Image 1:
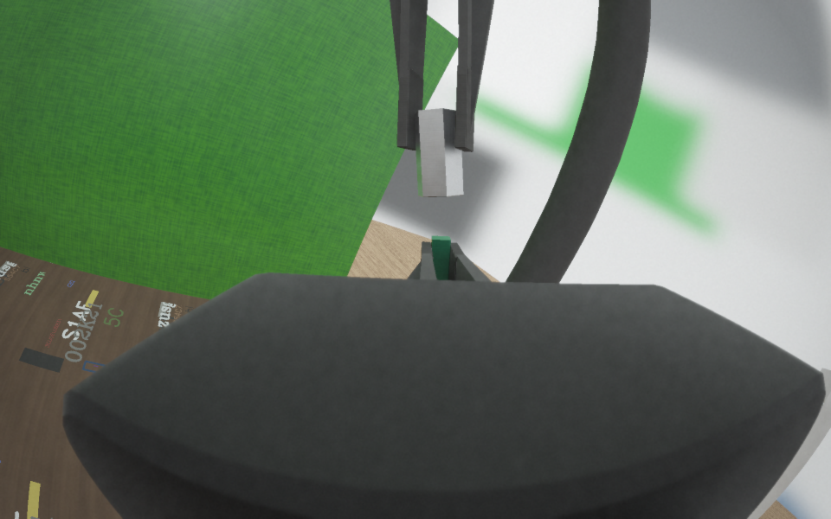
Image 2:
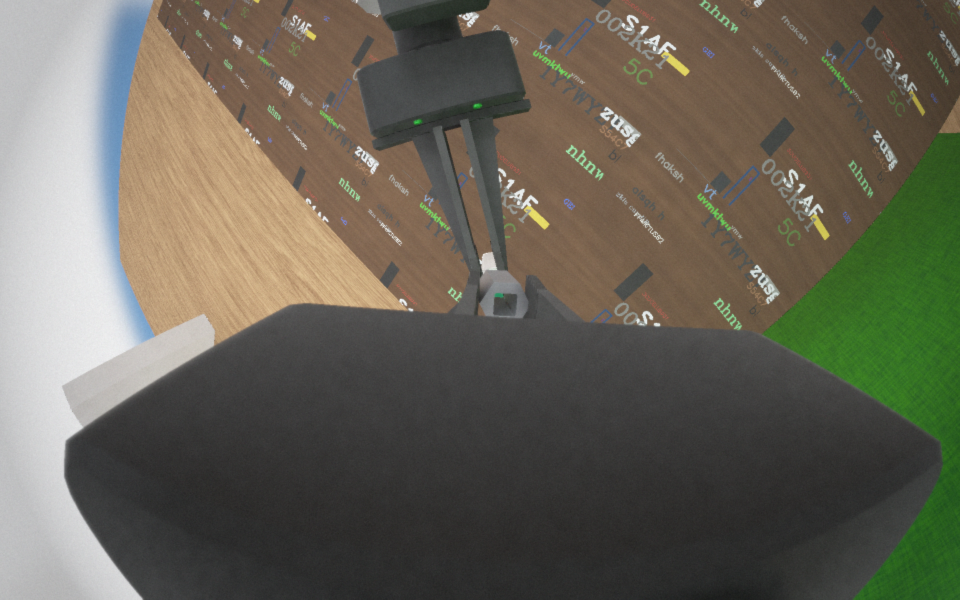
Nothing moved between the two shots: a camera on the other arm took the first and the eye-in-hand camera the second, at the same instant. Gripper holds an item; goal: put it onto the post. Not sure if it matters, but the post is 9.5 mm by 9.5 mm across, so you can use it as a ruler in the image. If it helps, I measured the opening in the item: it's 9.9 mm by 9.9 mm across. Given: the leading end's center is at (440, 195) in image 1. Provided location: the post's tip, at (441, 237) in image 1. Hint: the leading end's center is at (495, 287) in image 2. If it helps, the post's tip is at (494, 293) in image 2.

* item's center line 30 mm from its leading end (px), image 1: (437, 132)
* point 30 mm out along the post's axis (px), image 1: (443, 178)
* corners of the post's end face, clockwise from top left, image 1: (431, 235), (449, 236), (451, 240), (432, 239)
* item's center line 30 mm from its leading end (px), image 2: (502, 300)
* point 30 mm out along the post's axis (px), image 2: (495, 305)
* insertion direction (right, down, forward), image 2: [0.00, -0.23, 0.97]
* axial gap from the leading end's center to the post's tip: 22.1 mm
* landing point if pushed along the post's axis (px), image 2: (494, 280)
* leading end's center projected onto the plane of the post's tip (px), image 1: (438, 240)

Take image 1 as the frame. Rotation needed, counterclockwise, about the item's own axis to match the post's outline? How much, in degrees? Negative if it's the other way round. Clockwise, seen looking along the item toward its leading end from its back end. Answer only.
18

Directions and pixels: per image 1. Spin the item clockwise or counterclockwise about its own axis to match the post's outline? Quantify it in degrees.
counterclockwise, 18°

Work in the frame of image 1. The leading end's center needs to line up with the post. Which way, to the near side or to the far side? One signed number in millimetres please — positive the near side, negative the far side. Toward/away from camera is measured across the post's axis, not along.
-7.6

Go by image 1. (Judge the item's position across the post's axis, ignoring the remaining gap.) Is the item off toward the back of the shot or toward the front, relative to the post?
Toward the front

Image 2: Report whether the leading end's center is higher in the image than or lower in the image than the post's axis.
higher

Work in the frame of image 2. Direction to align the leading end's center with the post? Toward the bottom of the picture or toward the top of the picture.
down
